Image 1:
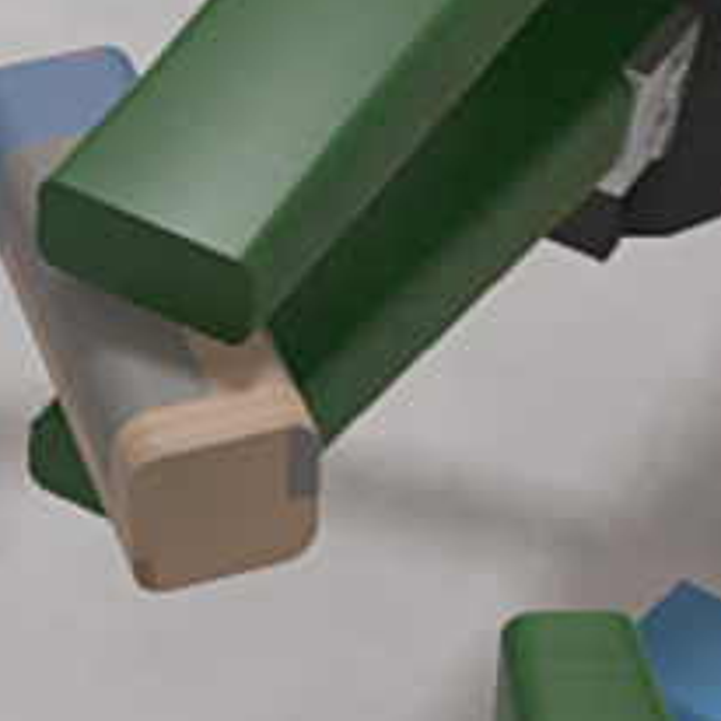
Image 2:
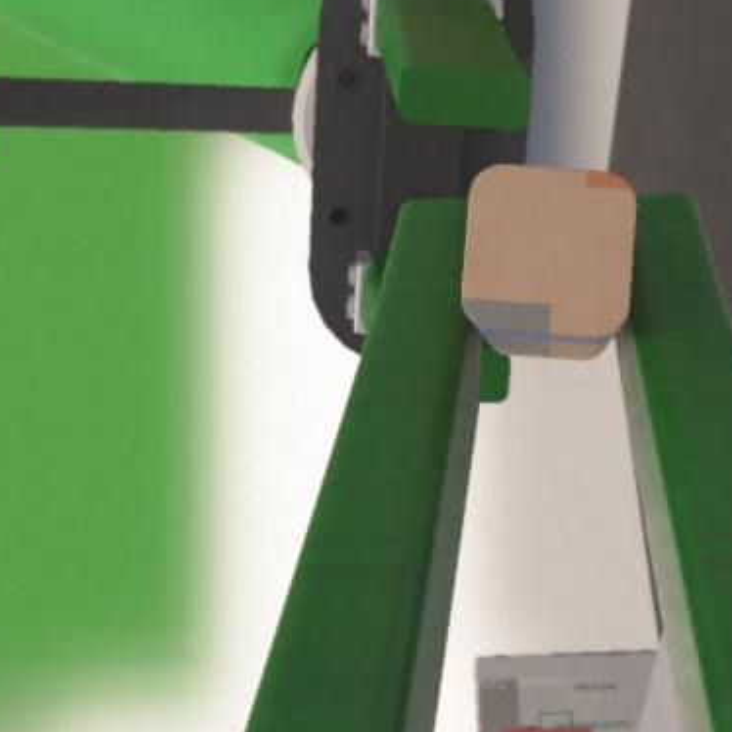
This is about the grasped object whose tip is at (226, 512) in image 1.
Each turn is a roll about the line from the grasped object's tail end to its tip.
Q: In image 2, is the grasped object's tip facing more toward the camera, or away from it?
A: away
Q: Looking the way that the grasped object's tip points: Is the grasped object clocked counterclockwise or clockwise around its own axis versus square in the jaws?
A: clockwise
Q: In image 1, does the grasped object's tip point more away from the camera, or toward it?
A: toward
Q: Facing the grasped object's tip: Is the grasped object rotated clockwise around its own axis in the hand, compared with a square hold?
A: no
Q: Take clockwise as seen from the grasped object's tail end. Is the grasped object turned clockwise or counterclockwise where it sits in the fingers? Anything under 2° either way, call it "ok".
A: clockwise
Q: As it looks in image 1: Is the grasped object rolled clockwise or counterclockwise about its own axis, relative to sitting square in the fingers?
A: counterclockwise
